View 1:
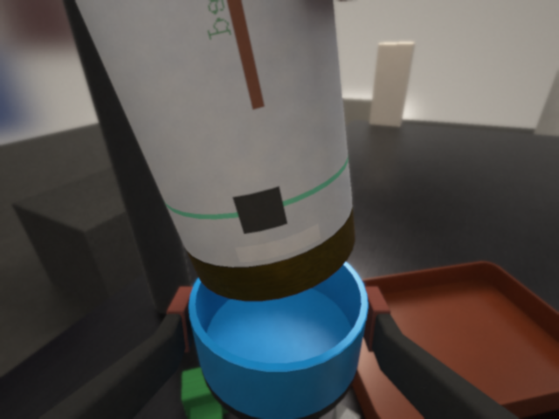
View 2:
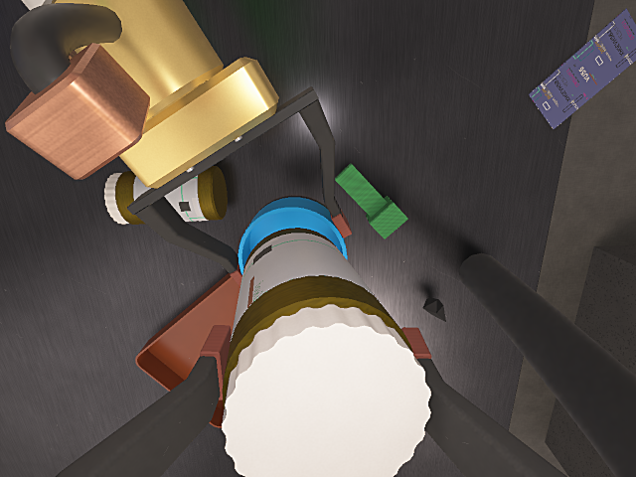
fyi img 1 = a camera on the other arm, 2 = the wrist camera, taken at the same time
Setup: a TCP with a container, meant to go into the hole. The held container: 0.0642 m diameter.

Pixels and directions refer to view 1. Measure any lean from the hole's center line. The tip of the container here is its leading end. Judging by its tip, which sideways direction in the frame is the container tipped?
Right

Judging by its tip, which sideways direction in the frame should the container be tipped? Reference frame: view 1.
Left

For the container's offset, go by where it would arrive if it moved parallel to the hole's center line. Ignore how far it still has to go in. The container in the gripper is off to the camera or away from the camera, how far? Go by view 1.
Away from the camera, 3.9 mm.

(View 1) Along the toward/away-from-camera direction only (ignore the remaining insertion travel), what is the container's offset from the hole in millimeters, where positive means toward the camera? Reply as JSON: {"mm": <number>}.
{"mm": -3.9}

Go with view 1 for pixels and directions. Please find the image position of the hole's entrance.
(278, 288)

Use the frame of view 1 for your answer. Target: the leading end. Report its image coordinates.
(274, 244)

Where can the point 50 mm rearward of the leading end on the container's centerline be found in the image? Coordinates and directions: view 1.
(242, 121)

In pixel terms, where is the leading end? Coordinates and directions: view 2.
(295, 277)

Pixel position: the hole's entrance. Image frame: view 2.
(292, 260)

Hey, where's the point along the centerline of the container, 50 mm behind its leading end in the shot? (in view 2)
(303, 311)

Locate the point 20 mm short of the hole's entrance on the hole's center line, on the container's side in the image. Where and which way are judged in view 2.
(290, 272)

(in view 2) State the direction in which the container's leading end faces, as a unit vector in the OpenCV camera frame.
[-0.15, -0.23, 0.96]

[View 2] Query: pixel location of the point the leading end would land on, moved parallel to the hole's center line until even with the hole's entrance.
(297, 263)

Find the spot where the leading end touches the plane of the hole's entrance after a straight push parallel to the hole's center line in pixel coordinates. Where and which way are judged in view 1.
(275, 282)

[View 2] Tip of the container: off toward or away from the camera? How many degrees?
Away, 8°

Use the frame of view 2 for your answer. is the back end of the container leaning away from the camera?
no
